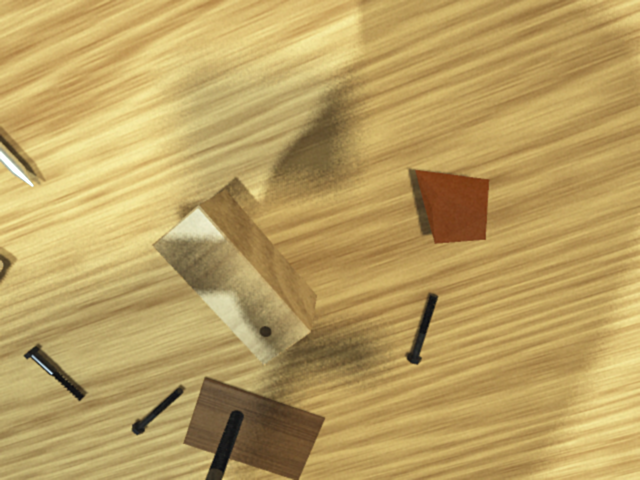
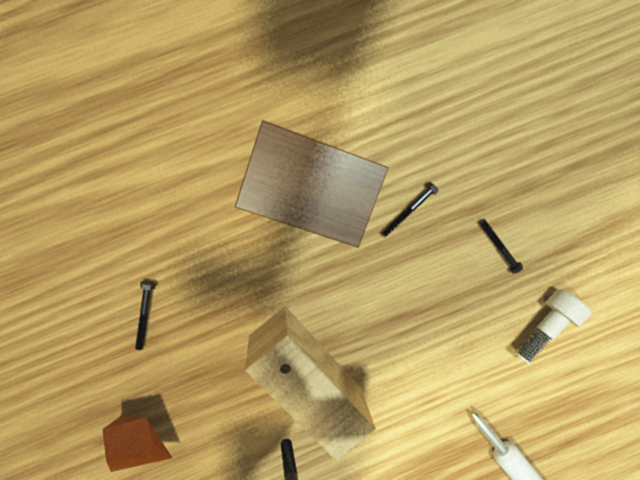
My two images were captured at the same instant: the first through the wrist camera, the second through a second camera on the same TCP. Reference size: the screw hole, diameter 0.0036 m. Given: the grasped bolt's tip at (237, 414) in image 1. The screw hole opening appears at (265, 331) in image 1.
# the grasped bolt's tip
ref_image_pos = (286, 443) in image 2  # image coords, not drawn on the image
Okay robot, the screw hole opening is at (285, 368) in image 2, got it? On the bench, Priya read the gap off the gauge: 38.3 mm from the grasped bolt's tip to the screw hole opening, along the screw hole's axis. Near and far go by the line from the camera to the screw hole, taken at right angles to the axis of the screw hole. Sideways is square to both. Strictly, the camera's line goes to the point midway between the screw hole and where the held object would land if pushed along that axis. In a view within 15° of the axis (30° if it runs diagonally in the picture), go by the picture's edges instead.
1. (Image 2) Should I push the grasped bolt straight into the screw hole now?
Not yet. Swing the grasped bolt's back end 3 deg left and 8 deg farther from the camera, pivoting on its tip. Shift the grasped bolt 0.9 mm right. Then push it straight in.
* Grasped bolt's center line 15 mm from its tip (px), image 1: (214, 476)
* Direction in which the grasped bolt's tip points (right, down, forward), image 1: [0.09, -0.42, 0.90]
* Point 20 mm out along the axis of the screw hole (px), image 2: (287, 402)
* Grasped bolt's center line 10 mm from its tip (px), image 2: (289, 466)
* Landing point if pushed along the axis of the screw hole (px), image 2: (282, 369)
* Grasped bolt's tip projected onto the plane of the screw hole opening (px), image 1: (268, 331)
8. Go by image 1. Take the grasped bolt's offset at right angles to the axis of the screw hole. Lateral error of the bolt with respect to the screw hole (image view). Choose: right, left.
Right
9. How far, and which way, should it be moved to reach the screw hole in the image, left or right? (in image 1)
0.8 mm left
